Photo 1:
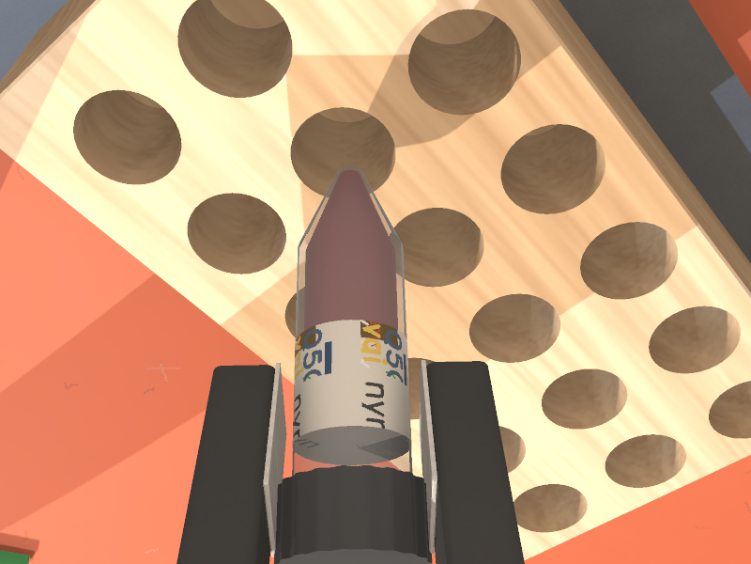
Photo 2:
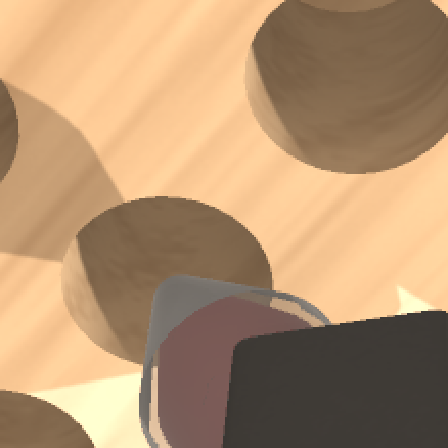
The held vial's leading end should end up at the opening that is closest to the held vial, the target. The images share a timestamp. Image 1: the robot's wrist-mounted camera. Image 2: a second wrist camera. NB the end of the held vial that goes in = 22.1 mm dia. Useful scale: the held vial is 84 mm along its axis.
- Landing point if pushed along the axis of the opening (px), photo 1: (350, 161)
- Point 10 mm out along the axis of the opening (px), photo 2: (162, 338)

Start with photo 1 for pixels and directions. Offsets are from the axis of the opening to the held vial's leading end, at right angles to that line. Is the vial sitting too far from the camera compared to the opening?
Yes

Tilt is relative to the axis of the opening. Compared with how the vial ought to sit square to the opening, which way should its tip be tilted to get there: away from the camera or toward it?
Away from the camera

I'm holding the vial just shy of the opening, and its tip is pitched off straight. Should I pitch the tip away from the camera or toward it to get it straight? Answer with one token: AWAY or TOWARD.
AWAY
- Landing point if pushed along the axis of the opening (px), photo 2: (179, 271)
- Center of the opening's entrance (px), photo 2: (167, 285)
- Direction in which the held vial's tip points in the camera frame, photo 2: [-0.44, -0.46, 0.77]
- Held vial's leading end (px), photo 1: (349, 173)

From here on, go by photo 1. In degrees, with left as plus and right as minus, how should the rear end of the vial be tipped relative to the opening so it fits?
+2°

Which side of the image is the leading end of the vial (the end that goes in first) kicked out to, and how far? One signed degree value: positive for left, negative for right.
2°
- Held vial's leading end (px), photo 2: (177, 297)
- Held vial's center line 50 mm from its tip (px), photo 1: (351, 384)
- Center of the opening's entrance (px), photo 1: (343, 155)
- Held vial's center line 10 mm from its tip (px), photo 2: (209, 340)

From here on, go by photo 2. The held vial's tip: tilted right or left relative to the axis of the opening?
Left

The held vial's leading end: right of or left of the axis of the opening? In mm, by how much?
Right, 1.2 mm
